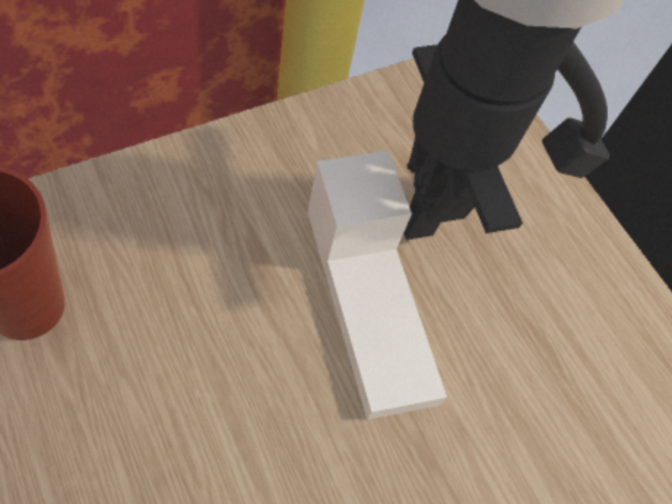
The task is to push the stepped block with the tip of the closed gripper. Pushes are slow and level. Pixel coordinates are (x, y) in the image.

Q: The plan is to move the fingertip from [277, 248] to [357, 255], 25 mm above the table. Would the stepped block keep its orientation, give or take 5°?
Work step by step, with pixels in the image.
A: In the image, it goes mostly right.
The center of mass is at [365, 255].
The push's line passes through the center of mass.
Pushing right, through the center of mass, slides it with almost no turn.
Answer: Yes.
